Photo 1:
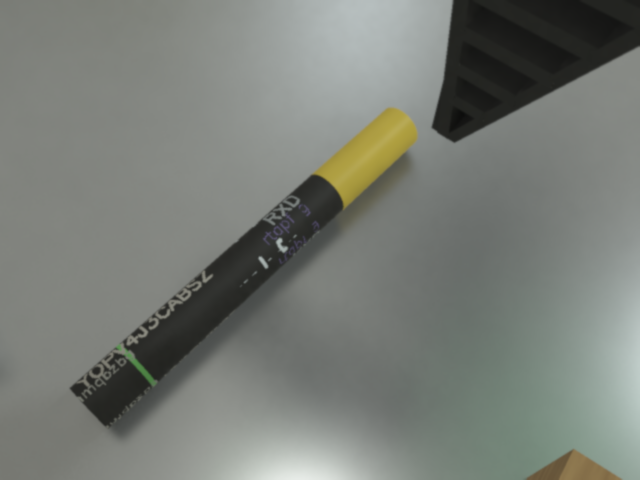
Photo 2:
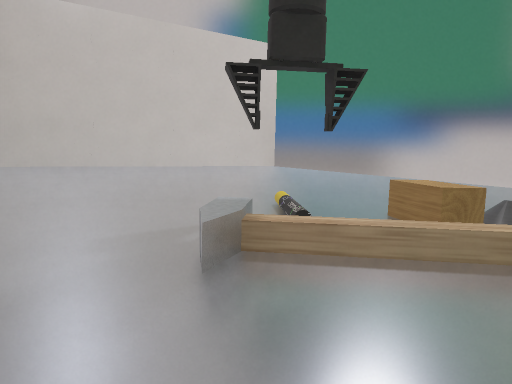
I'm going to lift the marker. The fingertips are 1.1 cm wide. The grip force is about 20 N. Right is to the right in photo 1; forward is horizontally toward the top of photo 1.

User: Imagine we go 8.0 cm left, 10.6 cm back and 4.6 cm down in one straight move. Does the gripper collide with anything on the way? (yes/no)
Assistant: no
